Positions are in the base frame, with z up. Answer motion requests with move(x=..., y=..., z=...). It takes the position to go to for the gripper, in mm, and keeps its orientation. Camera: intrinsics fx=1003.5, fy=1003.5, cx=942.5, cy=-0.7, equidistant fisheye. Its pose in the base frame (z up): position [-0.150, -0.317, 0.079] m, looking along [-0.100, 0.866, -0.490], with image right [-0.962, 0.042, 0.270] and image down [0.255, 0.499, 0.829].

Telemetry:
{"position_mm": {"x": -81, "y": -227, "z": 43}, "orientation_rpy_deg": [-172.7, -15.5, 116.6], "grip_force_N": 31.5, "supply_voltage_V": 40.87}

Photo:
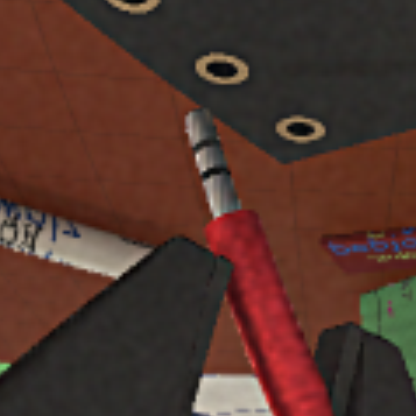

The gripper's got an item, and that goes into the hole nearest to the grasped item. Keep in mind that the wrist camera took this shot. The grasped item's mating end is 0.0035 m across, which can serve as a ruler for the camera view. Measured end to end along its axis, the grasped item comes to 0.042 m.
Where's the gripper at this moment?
{"x": -81, "y": -227, "z": 43}
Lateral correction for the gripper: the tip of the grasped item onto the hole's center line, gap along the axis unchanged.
move(x=-84, y=-227, z=43)
